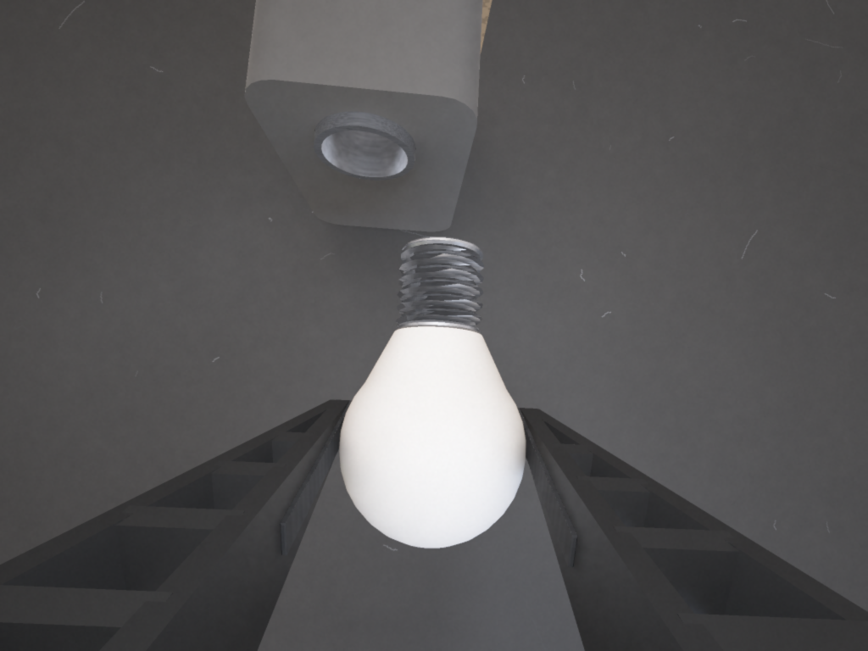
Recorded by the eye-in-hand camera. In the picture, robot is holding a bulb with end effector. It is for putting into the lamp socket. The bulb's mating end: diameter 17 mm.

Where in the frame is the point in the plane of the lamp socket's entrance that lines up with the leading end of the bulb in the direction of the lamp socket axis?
(447, 160)
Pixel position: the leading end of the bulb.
(442, 252)
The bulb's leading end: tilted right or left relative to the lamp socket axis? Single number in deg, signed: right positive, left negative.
0
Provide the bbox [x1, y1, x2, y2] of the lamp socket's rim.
[321, 130, 407, 177]
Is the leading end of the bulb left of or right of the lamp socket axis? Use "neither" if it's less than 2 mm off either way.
right
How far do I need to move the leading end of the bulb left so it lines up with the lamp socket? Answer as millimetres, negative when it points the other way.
17
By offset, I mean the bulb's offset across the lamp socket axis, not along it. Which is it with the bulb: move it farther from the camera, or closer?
Move it farther from the camera, 2 mm.
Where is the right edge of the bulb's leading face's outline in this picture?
(479, 255)
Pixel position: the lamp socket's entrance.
(365, 156)
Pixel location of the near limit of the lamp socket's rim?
(362, 131)
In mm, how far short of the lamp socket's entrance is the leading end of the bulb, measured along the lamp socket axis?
20 mm
